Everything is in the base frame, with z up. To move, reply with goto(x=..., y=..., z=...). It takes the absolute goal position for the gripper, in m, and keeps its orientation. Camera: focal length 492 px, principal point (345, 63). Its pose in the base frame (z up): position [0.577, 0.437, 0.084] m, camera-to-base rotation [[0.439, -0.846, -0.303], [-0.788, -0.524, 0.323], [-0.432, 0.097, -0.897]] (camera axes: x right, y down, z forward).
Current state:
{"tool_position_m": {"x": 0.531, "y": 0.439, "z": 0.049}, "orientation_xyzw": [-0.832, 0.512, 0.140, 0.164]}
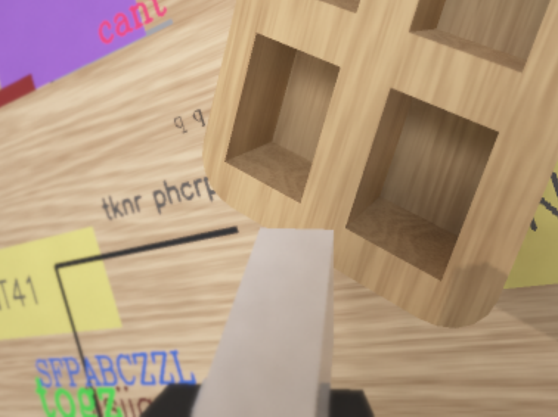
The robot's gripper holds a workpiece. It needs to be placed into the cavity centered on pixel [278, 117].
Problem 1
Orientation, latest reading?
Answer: [-0.832, 0.512, 0.140, 0.164]
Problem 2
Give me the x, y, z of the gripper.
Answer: {"x": 0.531, "y": 0.439, "z": 0.049}
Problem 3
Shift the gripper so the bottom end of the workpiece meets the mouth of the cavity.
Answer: goto(x=0.541, y=0.459, z=0.035)
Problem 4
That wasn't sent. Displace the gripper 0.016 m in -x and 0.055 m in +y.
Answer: goto(x=0.515, y=0.494, z=0.049)
